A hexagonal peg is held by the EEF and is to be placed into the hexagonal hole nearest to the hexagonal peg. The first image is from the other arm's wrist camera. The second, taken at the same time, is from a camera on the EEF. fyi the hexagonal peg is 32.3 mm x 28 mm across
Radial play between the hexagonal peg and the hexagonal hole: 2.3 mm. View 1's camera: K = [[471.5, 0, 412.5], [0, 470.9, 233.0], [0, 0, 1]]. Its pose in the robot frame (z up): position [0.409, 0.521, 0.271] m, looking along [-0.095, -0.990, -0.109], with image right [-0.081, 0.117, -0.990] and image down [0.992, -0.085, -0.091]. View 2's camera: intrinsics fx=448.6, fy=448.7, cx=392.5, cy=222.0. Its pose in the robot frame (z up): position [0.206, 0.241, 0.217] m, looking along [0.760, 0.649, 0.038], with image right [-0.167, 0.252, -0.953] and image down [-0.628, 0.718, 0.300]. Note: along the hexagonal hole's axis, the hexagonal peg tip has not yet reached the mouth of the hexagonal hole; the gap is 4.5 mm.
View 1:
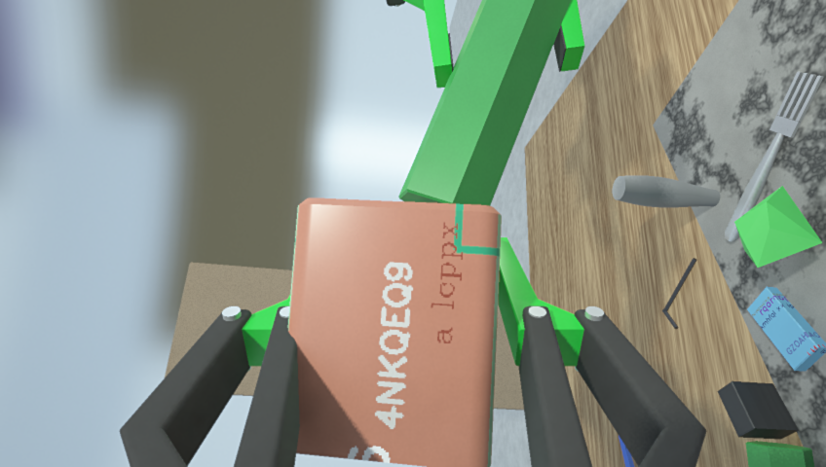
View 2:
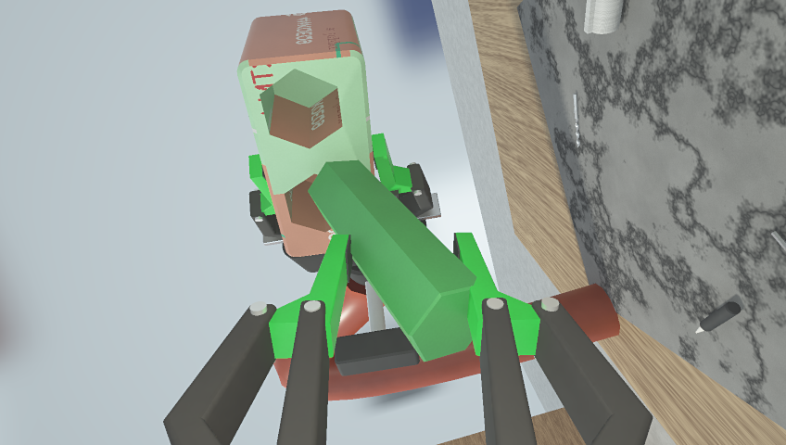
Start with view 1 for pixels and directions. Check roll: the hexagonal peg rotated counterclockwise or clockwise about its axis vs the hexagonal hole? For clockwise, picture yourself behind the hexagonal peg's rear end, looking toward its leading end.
counterclockwise

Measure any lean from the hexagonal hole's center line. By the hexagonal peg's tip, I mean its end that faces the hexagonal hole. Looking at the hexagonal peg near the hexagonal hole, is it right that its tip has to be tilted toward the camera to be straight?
No

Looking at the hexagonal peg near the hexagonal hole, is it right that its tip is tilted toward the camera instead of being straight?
Yes

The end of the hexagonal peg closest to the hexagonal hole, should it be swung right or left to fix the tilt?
It should be swung right.

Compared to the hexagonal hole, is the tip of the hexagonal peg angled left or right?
Left.

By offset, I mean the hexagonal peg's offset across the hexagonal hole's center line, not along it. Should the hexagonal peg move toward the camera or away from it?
toward

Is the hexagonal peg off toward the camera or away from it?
away
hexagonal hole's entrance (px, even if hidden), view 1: [401, 218]
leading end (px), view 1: [438, 211]
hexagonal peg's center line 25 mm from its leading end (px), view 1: [464, 147]
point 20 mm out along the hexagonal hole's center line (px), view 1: [405, 157]
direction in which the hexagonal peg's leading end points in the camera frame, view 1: [-0.38, 0.91, -0.15]
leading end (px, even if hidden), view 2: [339, 187]
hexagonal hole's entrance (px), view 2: [320, 204]
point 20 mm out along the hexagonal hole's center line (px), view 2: [321, 230]
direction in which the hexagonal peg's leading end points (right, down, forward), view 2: [-0.45, -0.49, 0.75]
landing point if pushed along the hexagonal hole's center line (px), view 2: [339, 182]
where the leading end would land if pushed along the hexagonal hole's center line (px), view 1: [437, 224]
